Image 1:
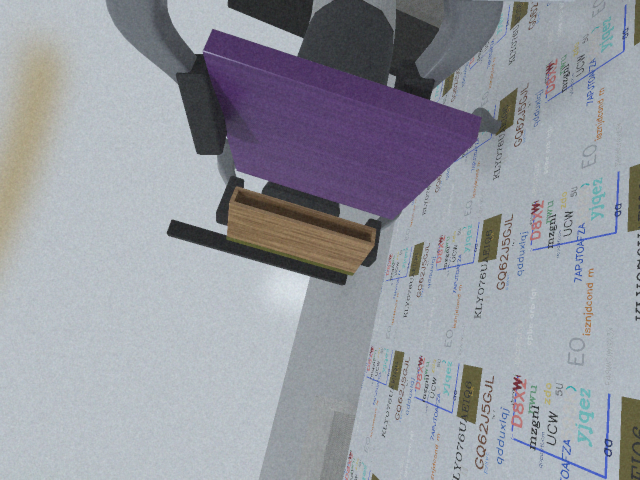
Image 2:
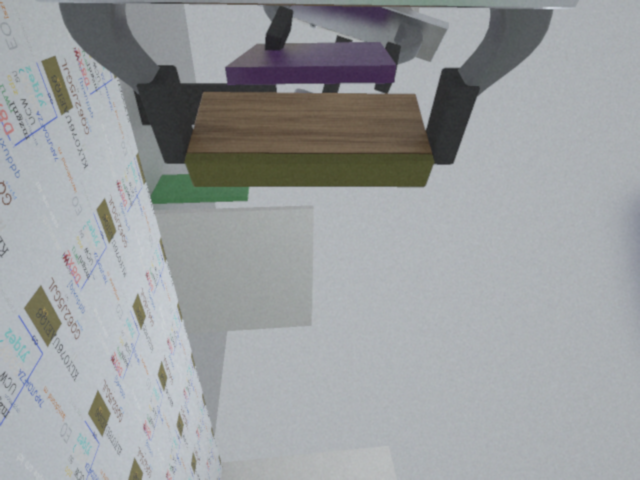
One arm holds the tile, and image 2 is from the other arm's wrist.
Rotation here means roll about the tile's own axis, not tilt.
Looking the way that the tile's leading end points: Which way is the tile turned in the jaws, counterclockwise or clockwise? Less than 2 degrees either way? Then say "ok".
clockwise
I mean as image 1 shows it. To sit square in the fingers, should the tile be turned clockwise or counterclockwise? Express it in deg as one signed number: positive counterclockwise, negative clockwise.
17
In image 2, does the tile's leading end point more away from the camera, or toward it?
toward
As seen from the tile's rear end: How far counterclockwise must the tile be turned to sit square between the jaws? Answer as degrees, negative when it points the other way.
17
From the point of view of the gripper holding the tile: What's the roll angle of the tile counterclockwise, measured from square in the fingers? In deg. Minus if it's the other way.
-17
